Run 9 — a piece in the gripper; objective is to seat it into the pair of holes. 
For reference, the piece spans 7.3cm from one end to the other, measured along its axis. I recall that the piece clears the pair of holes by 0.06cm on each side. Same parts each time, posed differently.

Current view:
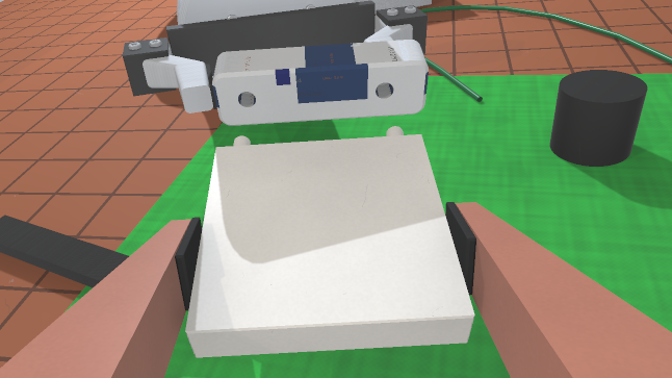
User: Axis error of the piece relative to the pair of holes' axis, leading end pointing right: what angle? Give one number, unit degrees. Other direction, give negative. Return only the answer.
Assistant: 0.0
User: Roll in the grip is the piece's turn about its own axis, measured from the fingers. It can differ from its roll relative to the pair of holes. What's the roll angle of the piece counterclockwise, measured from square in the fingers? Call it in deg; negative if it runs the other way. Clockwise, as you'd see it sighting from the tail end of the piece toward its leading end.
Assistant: 0.0

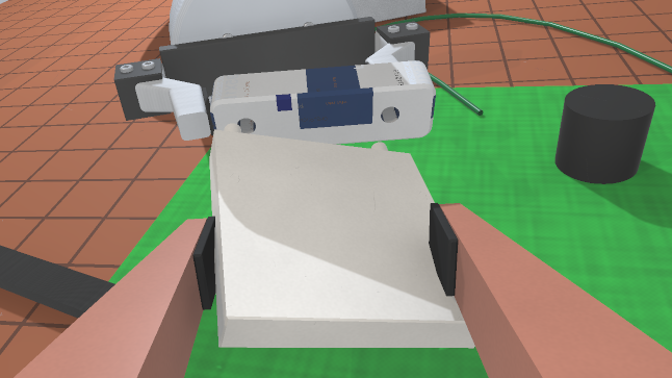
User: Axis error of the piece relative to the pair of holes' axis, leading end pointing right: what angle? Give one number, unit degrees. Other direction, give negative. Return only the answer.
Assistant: -6.7
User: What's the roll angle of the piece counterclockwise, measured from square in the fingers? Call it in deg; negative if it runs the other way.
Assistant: -18.3

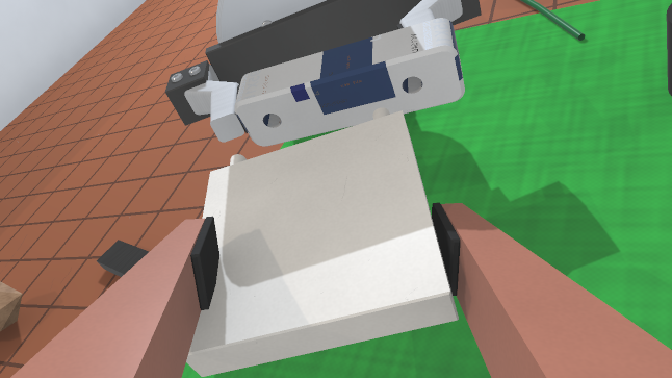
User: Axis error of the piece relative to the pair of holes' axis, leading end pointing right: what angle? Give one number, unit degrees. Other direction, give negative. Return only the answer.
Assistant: -5.7
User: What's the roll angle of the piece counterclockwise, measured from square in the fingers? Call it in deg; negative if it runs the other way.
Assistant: +17.1

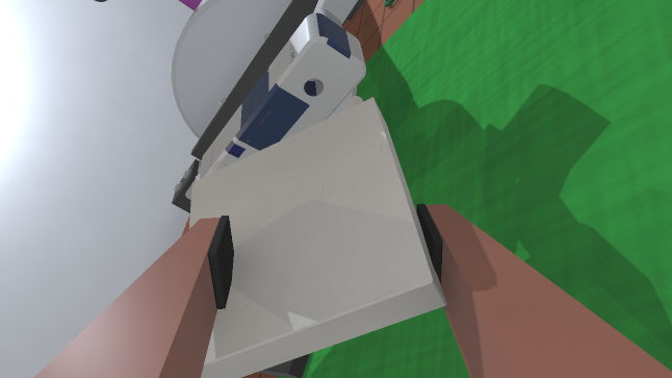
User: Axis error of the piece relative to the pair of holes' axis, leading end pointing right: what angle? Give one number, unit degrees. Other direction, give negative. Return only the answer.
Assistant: -2.7
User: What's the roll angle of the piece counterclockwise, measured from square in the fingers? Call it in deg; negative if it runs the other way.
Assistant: +23.3

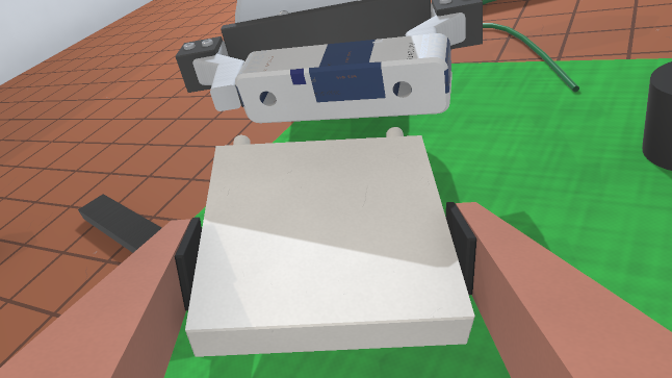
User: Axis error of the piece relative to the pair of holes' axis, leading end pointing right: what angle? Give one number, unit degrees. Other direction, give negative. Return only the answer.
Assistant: -12.9
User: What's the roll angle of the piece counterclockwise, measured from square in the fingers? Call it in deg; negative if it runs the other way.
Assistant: -0.8

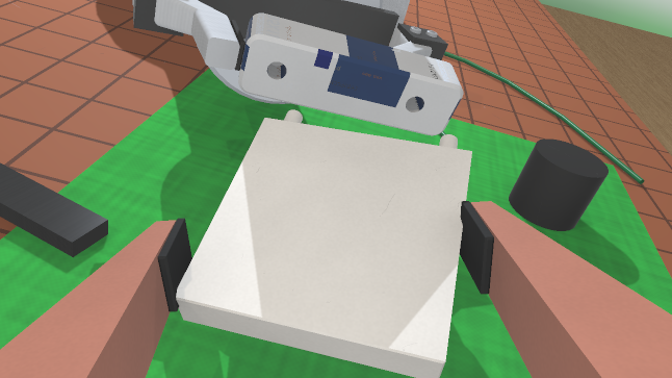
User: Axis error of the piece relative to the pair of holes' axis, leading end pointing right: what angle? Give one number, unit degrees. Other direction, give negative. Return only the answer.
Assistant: +18.1
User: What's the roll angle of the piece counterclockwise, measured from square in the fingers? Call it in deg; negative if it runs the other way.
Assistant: -1.6
